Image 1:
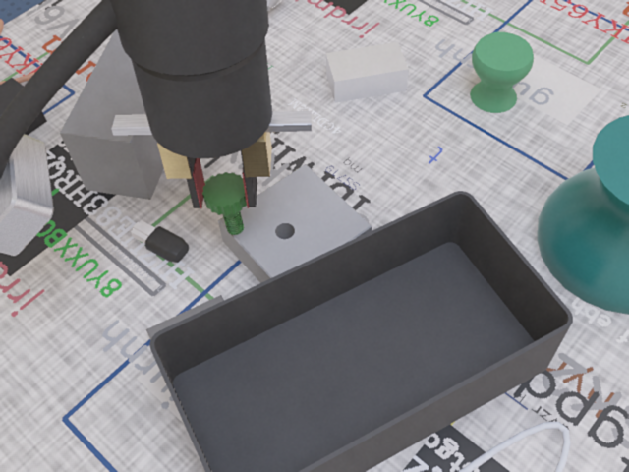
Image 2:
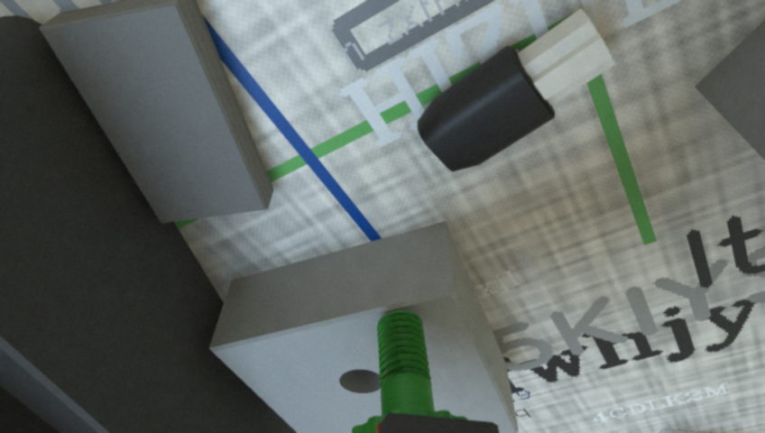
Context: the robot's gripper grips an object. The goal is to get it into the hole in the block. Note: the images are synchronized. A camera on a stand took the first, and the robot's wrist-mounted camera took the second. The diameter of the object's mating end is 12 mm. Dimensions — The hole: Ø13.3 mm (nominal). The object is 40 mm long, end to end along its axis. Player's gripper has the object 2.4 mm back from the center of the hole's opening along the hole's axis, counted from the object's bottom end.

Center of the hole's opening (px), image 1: (285, 231)
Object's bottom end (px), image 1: (235, 228)
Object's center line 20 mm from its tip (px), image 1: (230, 209)
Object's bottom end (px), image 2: (399, 324)
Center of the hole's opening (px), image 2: (361, 381)
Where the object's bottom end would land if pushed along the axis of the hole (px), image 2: (399, 316)
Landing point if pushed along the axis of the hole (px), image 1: (236, 230)
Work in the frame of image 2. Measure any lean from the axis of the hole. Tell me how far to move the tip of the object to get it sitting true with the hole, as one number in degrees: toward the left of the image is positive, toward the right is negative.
-4°
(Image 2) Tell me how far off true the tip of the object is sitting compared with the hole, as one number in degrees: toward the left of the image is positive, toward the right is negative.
4°
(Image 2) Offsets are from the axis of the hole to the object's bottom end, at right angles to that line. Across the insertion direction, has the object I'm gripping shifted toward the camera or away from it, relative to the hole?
It has shifted toward the camera.
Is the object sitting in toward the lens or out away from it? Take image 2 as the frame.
in
